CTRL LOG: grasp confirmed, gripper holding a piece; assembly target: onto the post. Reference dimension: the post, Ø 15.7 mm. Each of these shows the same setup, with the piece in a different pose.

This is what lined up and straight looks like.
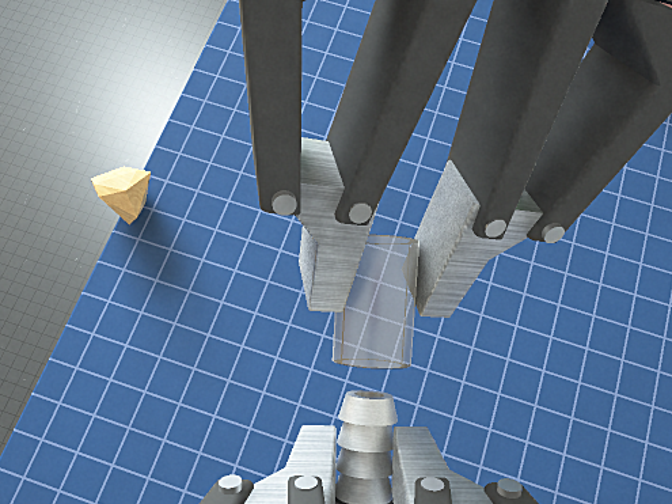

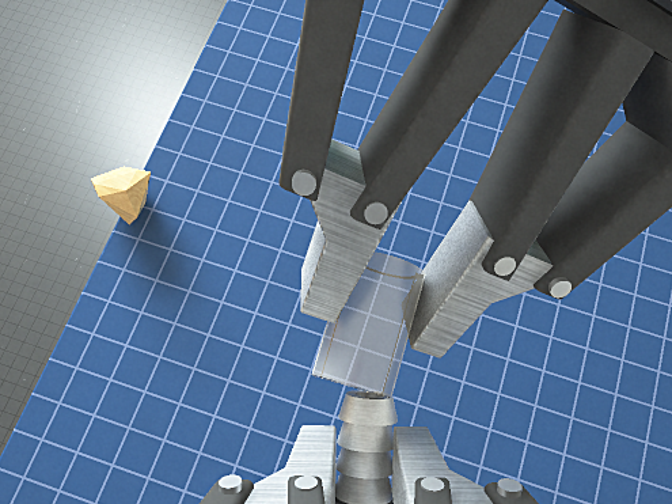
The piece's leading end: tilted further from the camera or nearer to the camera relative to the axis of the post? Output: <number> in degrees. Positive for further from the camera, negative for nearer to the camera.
-10

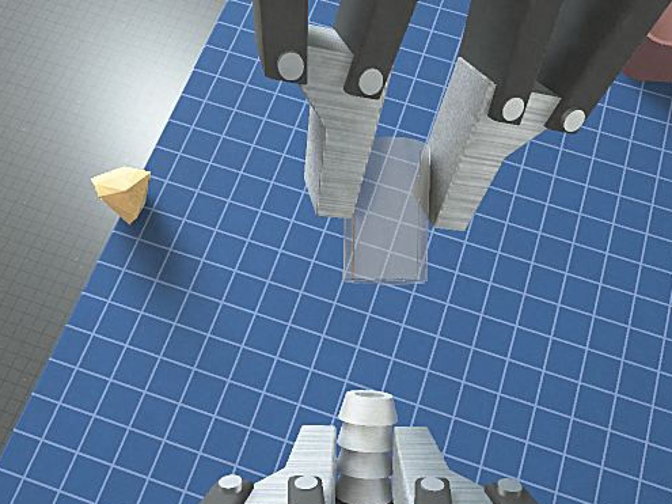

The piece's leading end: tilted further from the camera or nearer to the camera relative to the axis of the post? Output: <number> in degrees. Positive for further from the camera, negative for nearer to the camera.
-1

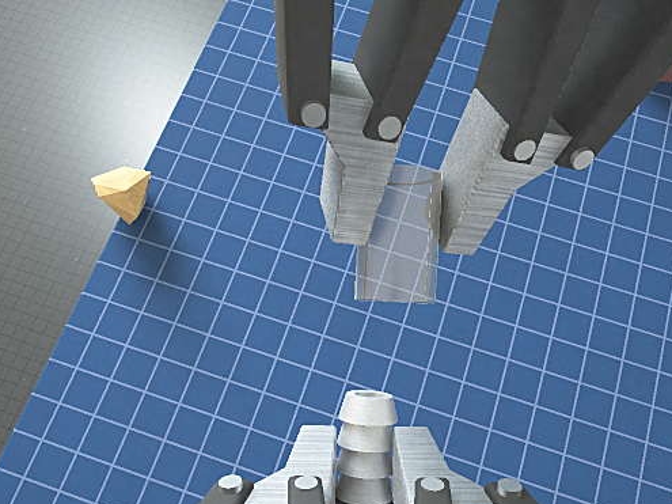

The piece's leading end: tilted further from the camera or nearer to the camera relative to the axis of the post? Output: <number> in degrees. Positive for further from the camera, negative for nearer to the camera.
0

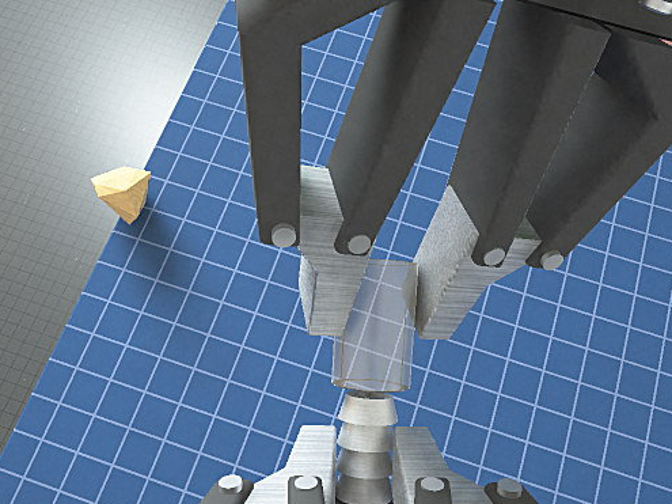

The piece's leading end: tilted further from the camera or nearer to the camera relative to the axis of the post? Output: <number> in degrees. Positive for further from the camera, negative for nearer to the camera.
0

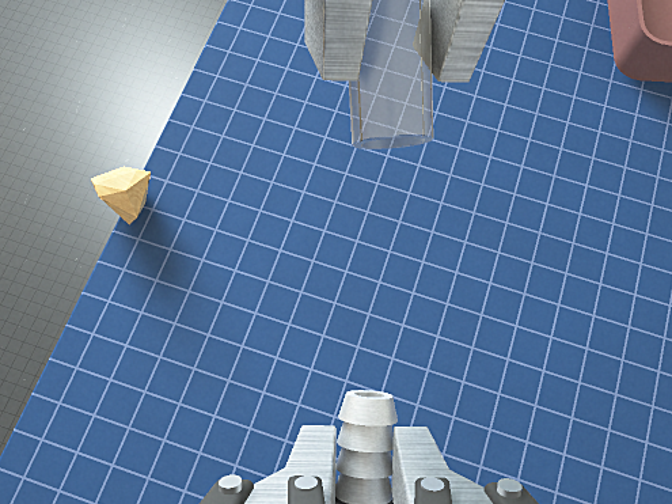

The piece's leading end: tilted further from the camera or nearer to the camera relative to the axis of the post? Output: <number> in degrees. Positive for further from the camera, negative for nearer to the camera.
+9

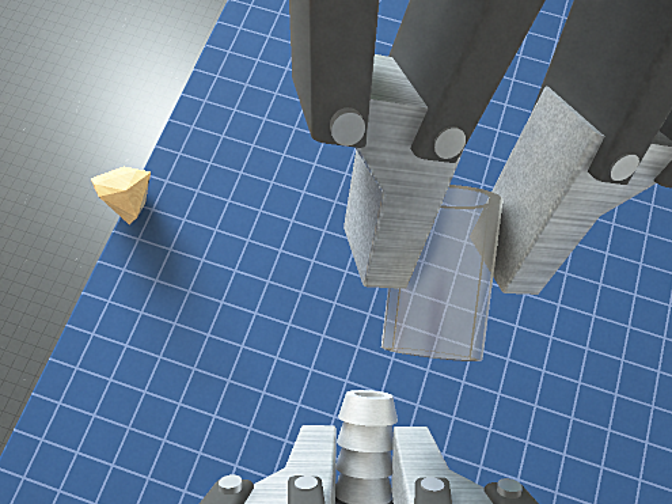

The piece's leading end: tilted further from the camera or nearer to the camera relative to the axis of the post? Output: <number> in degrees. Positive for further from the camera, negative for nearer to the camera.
-1

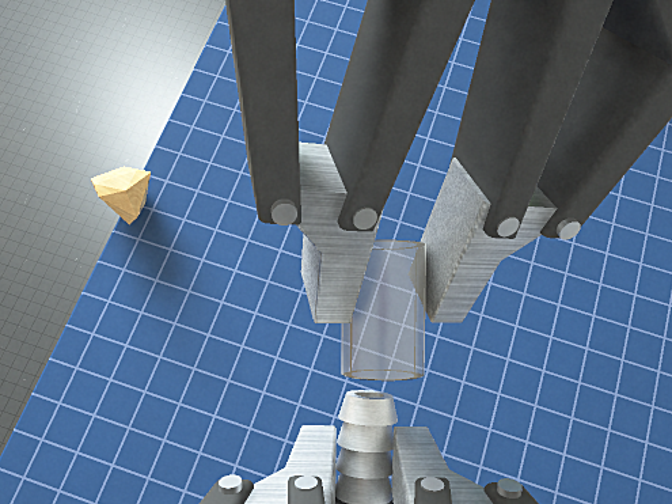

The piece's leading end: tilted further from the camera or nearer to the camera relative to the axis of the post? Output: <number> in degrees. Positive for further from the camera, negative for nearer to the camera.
0
